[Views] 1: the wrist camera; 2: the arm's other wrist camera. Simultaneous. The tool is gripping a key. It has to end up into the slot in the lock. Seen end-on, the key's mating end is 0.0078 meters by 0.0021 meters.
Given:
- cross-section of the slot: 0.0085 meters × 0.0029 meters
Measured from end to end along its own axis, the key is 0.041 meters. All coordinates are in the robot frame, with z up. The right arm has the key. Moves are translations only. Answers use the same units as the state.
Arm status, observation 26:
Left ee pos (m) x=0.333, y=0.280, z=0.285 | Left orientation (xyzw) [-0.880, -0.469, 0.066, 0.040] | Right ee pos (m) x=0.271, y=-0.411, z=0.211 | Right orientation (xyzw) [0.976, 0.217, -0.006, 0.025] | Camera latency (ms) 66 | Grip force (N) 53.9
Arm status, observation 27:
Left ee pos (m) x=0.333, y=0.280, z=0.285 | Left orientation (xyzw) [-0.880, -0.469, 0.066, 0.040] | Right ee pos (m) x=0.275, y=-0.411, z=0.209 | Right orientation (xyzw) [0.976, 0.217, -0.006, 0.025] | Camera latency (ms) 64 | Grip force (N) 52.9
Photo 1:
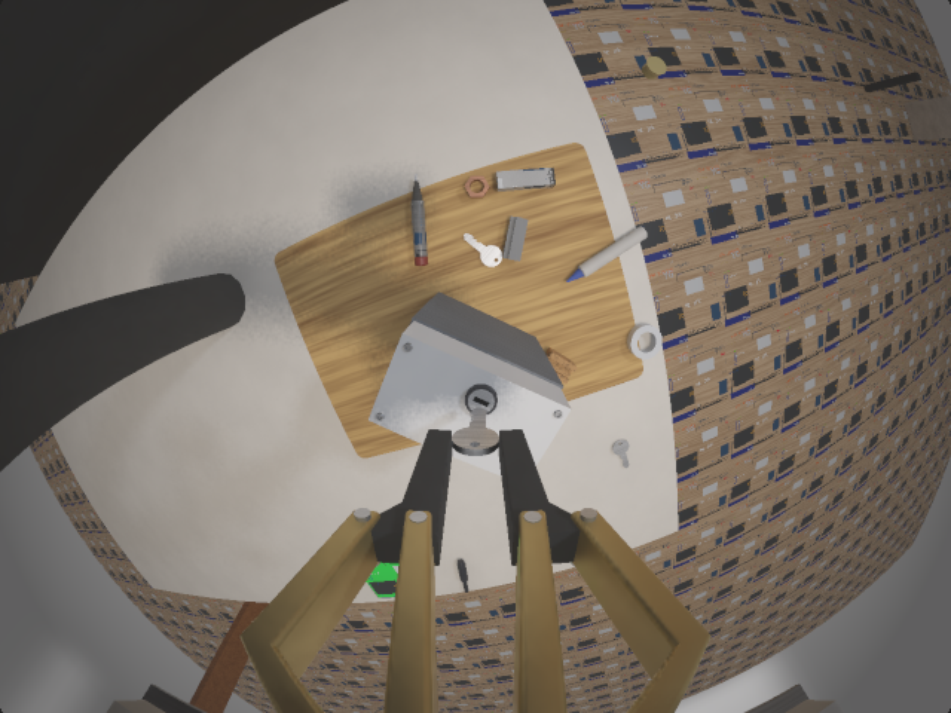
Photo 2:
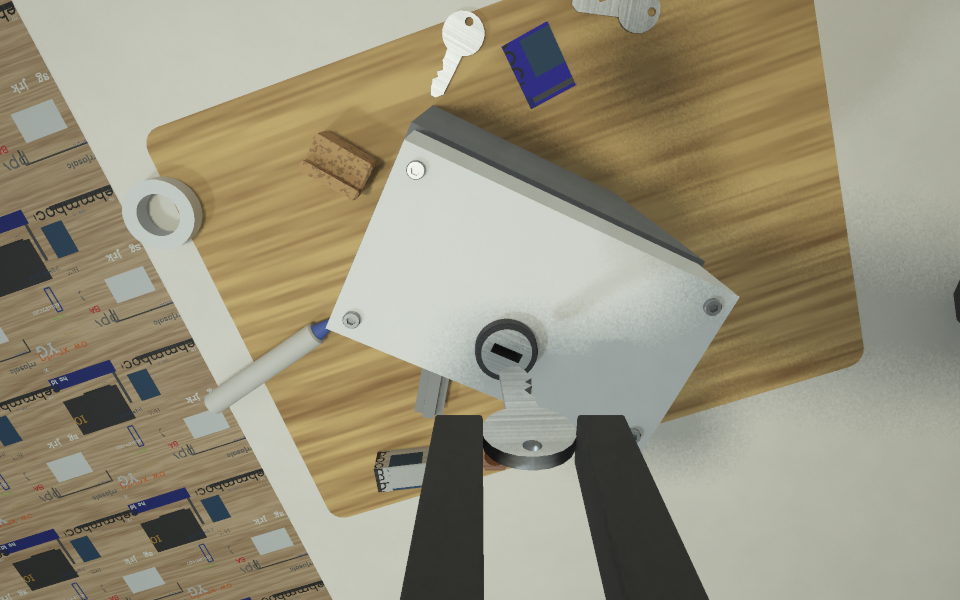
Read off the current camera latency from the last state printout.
64 ms
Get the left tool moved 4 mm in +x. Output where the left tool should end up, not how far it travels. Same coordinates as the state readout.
x=0.337, y=0.280, z=0.285
